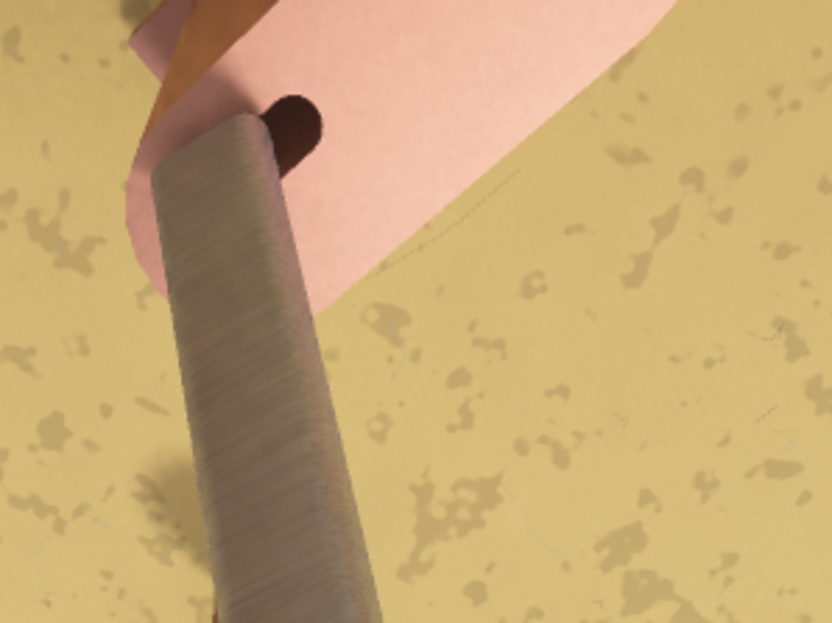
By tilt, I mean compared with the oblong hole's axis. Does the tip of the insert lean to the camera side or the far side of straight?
It leans to the camera side, by 11°.
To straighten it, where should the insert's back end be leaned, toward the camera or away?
It should be leaned toward the camera.
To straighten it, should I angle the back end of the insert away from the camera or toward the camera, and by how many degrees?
Toward the camera, 11 degrees
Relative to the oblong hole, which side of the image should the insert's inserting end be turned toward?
Right
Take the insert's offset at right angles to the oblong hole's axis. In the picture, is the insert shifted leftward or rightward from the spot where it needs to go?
It's shifted leftward.
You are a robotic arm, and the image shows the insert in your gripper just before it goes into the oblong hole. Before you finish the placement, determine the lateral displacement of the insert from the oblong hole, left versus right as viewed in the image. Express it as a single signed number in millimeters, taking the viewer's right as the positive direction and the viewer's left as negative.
-4 mm
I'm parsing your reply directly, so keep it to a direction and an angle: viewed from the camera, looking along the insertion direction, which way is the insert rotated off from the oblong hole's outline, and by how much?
clockwise 12°
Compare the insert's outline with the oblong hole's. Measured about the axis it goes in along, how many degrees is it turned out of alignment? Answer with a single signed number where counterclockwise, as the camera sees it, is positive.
-12 degrees
